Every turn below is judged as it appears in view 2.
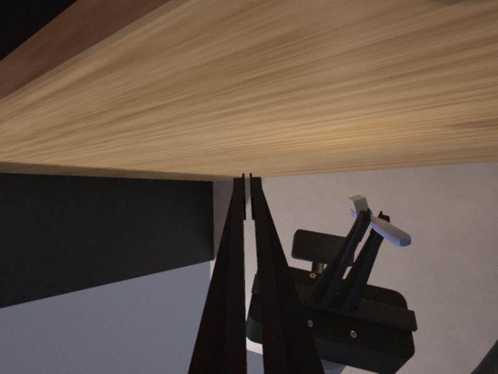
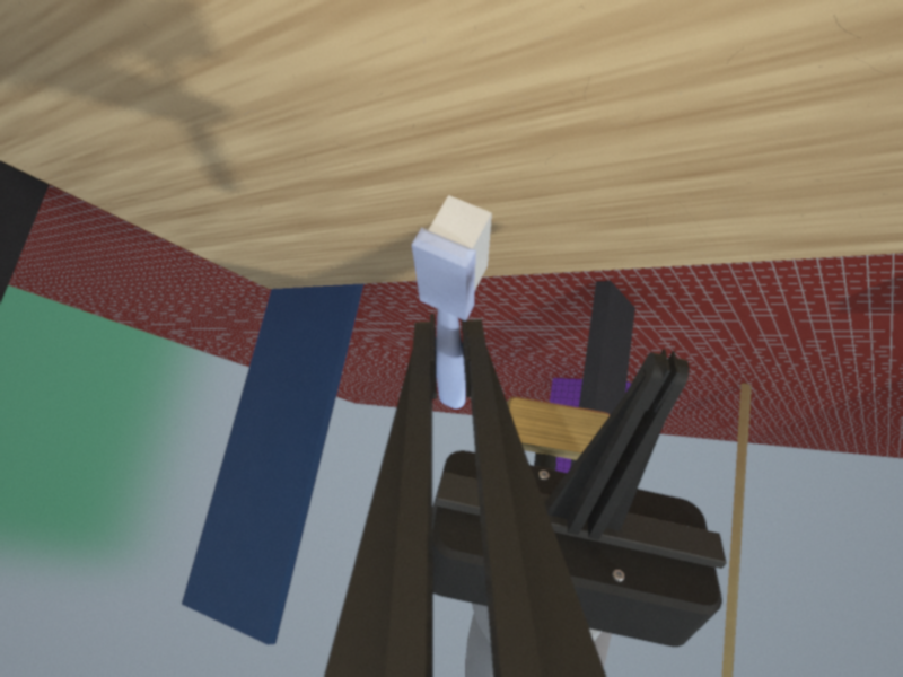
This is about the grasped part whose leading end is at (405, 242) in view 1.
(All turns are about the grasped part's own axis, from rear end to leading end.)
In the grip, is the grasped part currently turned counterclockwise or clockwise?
clockwise
